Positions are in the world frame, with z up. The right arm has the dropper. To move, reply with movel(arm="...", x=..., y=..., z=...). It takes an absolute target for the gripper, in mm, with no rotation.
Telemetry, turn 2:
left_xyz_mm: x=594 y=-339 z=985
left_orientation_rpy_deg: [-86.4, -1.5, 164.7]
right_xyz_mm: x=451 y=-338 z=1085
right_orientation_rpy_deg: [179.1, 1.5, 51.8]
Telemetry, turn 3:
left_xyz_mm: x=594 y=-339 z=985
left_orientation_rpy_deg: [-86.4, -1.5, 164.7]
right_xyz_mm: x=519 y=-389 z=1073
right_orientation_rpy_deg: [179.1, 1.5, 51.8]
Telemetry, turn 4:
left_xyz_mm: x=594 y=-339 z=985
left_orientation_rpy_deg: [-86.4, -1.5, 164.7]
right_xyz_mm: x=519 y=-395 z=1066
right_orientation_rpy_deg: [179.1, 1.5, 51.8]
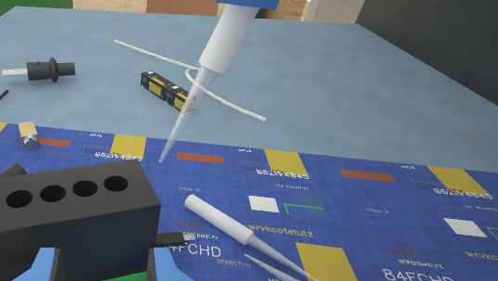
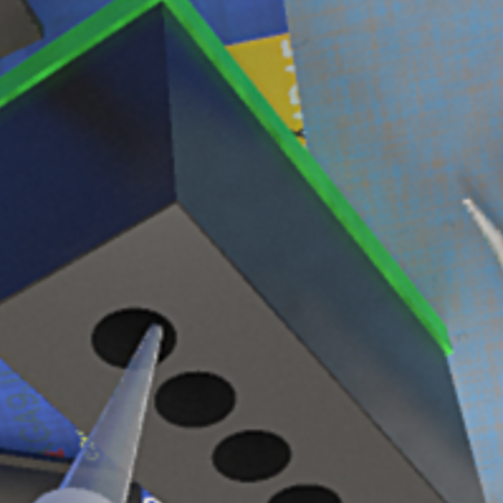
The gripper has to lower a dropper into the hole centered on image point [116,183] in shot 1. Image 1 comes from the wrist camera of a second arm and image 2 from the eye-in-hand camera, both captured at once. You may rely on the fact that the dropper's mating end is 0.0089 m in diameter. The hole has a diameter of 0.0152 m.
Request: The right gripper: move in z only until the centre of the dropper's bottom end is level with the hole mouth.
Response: movel(arm="right", x=519, y=-395, z=1040)
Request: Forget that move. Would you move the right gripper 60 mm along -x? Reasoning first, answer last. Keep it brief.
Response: Now at x=519 y=-395 z=1066
Move by x=-60 y=0 z=0
x: 519 - 60 = 459
y: -395 + 0 = -395
z: 1066 + 0 = 1066
=> movel(arm="right", x=459, y=-395, z=1066)
